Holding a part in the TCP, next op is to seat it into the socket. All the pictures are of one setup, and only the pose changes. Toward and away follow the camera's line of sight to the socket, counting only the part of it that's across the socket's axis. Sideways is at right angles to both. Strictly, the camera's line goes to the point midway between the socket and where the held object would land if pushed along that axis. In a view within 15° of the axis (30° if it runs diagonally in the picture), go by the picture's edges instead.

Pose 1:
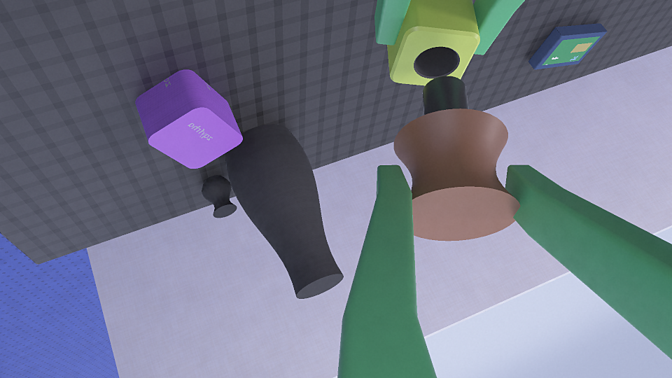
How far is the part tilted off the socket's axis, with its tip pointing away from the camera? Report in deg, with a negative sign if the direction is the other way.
-1
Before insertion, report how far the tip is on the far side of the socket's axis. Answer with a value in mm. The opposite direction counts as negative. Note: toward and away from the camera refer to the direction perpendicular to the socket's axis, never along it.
-5
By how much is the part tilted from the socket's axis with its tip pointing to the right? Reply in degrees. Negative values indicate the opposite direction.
2

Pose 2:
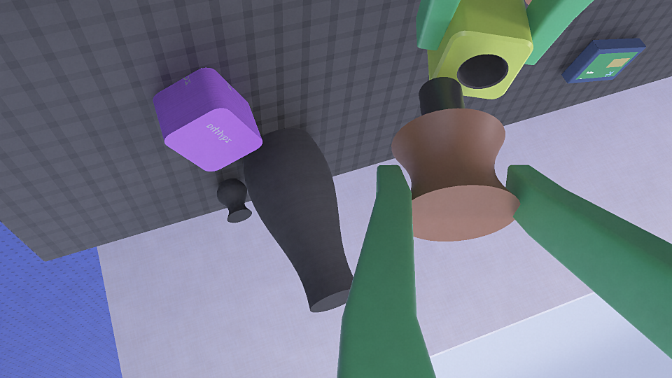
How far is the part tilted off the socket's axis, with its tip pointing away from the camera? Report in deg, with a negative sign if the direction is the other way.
-1
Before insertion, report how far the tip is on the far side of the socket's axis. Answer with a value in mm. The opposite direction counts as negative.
3
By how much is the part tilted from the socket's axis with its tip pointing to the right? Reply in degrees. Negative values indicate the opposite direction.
-3

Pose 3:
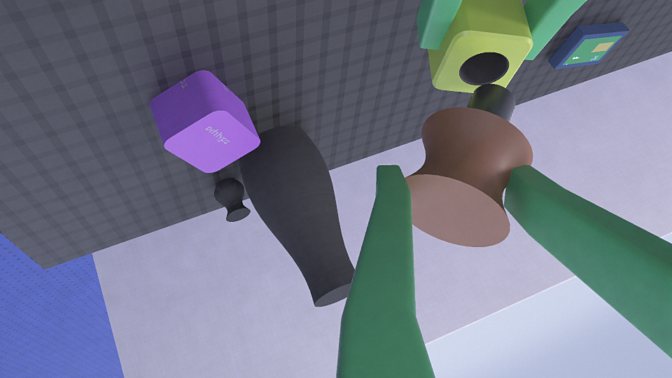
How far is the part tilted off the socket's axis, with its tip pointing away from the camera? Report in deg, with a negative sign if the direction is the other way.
10
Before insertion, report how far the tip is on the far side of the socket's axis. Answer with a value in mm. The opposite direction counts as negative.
5
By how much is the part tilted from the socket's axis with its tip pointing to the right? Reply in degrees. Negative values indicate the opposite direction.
23

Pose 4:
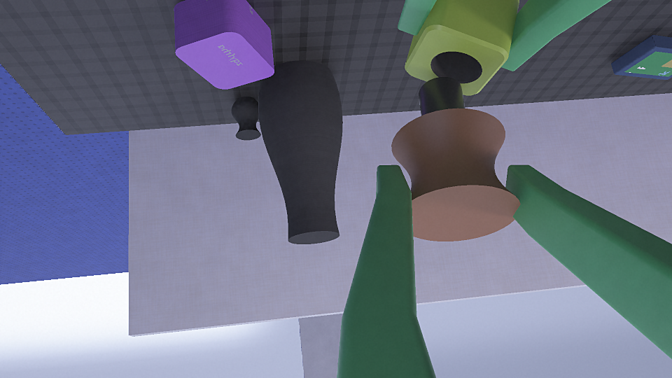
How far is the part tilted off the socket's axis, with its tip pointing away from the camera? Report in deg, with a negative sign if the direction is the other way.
7
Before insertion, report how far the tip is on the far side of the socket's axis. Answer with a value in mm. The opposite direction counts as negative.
10
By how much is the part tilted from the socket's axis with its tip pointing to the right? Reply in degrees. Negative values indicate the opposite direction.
-17

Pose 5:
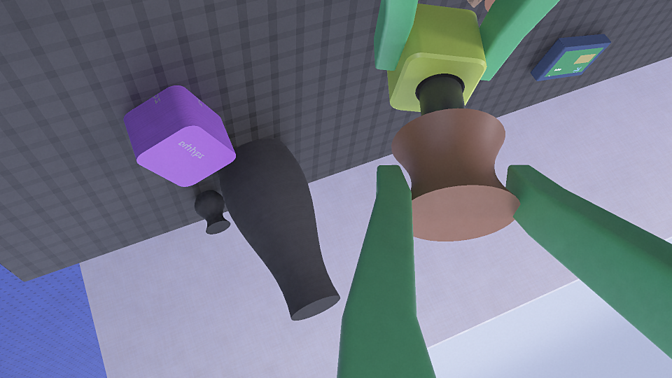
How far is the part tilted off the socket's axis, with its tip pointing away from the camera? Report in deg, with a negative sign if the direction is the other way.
0
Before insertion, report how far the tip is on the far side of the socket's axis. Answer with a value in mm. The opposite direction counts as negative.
0
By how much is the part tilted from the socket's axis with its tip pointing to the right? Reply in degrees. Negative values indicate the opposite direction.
0

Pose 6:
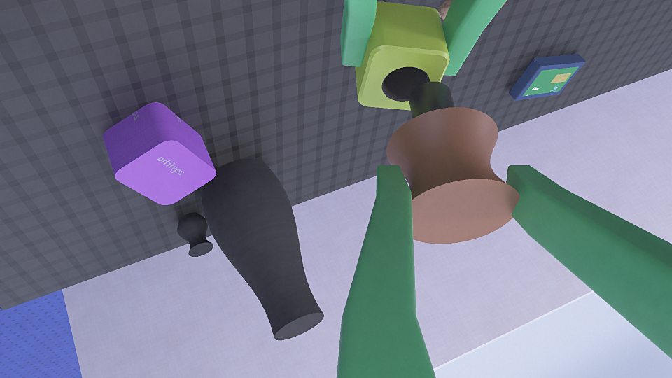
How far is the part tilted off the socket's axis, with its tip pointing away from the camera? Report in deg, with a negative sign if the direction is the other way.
-1
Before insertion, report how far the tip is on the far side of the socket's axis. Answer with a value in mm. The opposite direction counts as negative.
3
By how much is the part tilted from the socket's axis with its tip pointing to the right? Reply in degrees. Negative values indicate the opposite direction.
-2

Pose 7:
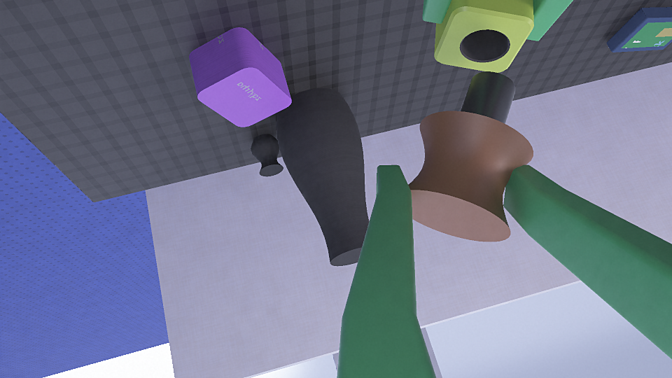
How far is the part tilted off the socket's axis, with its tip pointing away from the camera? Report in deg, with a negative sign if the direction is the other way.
-4
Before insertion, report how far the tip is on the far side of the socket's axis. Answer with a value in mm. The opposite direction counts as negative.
-1
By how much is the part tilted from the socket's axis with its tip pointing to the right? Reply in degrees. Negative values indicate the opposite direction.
15
